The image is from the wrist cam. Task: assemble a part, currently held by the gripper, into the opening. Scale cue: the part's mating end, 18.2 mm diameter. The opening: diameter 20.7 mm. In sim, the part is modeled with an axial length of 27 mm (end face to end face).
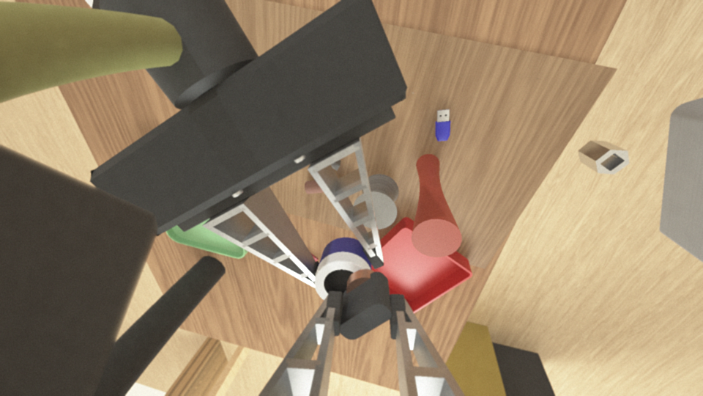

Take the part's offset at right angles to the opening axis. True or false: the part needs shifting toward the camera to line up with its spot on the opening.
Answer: False
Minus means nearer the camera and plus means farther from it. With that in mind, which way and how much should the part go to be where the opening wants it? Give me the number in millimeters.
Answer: +6 mm
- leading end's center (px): [365, 278]
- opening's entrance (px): [342, 285]
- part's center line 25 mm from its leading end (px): [364, 318]
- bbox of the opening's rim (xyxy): [323, 269, 362, 300]
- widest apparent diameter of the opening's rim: 39 px
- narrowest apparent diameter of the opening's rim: 31 px
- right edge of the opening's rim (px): [362, 287]
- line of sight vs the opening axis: 41°
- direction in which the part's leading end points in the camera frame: [0.06, -0.37, 0.93]
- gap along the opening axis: 1 mm
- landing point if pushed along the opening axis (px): [365, 277]
